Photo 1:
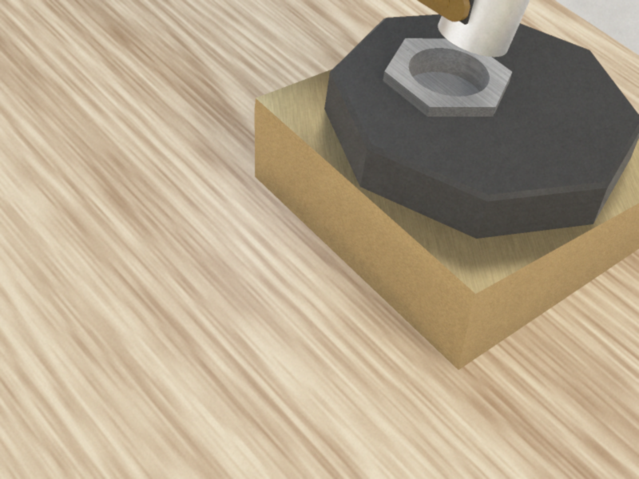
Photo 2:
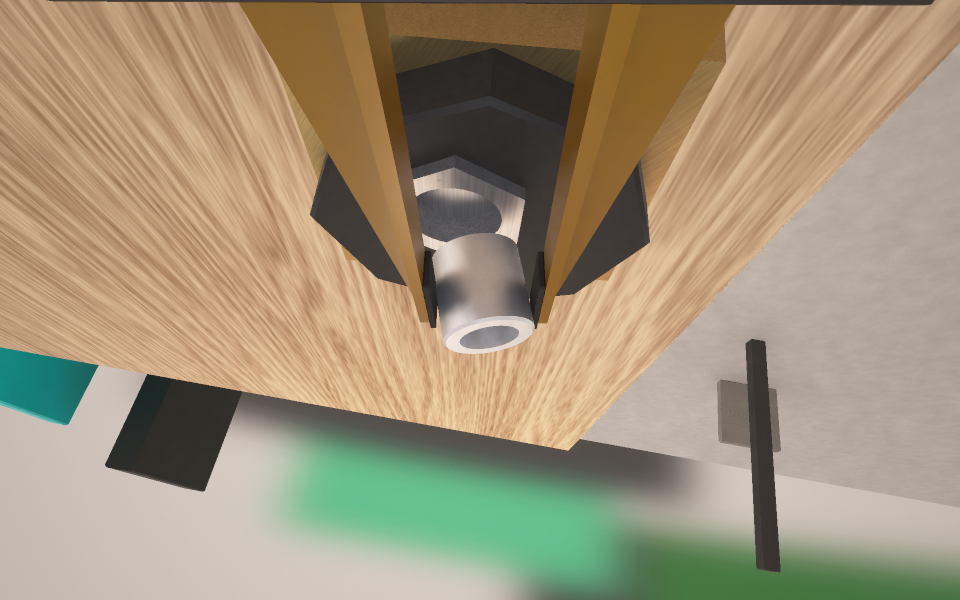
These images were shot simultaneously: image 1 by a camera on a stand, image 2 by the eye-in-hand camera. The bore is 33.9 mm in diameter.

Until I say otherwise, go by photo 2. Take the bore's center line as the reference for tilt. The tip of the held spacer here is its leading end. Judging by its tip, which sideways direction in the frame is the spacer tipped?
Left

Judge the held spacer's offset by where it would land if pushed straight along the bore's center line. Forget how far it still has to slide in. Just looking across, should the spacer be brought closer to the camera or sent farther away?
closer

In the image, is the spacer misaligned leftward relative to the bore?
No
